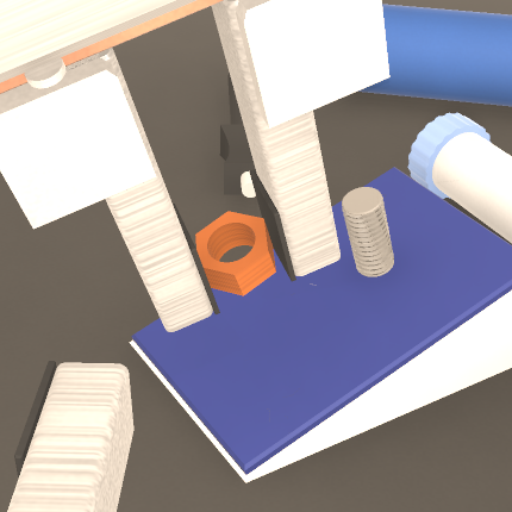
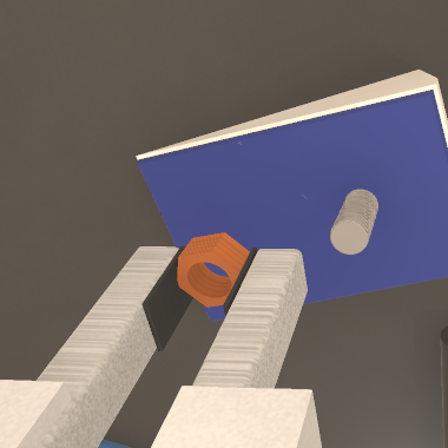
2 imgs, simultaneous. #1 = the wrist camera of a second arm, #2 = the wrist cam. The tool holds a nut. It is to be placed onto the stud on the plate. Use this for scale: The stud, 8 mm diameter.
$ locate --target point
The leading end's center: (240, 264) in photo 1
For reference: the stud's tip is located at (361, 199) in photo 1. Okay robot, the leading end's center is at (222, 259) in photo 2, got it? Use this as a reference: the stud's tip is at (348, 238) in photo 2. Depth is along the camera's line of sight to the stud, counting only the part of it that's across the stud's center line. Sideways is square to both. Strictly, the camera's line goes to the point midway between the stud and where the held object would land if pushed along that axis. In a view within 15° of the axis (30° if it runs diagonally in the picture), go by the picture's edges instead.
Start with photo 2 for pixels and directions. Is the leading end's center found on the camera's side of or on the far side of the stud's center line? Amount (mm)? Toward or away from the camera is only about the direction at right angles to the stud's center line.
18 mm to the far side
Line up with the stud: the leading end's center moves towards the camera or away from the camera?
towards
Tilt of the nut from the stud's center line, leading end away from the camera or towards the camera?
towards
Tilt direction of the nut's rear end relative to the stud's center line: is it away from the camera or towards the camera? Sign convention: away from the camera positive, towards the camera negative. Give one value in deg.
+9
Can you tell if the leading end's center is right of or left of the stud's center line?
left
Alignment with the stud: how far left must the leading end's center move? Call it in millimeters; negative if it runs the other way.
-20
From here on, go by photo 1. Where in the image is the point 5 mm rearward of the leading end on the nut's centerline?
(233, 248)
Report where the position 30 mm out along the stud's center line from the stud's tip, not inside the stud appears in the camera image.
(333, 66)
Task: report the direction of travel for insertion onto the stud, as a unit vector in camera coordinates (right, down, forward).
[0.25, 0.66, 0.71]
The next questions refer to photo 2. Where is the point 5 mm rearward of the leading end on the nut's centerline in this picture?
(213, 274)
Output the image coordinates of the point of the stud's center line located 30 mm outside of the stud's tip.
(316, 322)
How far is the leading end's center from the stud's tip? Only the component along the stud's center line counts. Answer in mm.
1 mm
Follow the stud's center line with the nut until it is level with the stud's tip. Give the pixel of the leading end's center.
(224, 256)
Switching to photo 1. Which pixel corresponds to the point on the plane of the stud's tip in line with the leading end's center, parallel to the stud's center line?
(242, 269)
